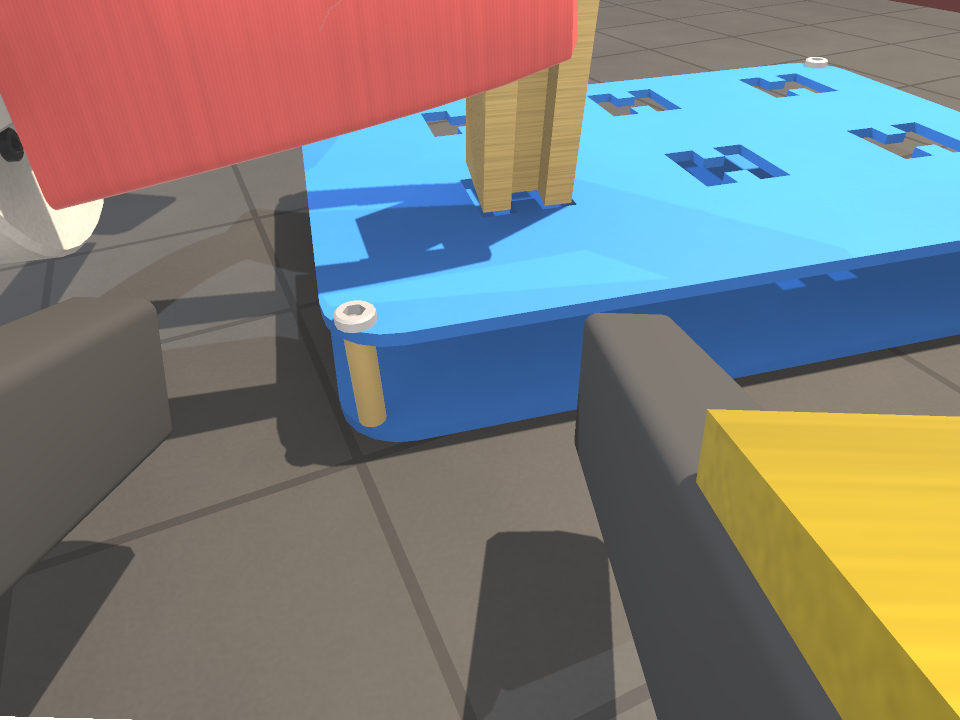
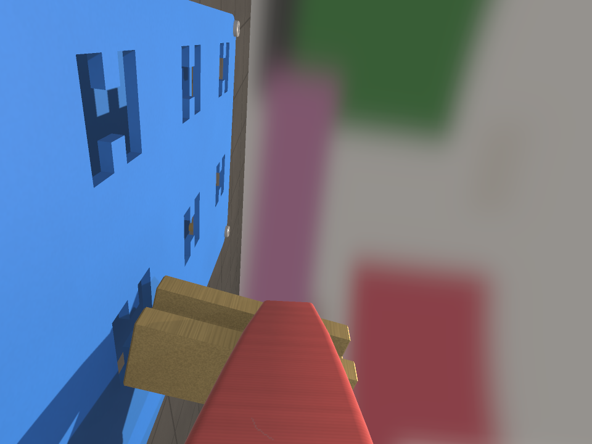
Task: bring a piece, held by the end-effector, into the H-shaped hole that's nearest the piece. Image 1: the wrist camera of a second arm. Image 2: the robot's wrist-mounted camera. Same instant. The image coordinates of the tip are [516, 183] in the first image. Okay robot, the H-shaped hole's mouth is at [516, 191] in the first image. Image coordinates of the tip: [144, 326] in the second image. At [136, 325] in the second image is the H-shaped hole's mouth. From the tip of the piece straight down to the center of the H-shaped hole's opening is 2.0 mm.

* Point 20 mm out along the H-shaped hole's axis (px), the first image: [516, 98]
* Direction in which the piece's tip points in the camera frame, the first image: [-0.01, 0.66, 0.75]
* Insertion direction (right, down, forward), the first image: [0.03, 0.79, 0.61]
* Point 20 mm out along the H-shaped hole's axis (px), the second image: [217, 334]
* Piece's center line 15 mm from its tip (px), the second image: [204, 342]
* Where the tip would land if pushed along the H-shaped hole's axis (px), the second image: [136, 326]
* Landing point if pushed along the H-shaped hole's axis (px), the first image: [516, 192]
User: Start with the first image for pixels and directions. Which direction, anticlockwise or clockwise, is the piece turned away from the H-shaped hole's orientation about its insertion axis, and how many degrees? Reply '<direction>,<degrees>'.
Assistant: clockwise,3
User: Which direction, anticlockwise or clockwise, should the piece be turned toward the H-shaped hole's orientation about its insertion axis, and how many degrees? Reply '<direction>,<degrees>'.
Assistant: anticlockwise,3
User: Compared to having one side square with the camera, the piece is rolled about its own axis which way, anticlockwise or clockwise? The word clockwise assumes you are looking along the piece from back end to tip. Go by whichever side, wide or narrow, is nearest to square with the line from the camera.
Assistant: Anticlockwise
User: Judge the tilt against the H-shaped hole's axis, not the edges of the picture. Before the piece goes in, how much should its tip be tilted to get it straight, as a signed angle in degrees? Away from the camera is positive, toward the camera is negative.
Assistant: -11°
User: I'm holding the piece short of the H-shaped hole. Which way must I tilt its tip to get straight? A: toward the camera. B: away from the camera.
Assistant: A
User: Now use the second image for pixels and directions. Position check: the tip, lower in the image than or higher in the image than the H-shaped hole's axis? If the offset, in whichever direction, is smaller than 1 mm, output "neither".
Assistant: neither
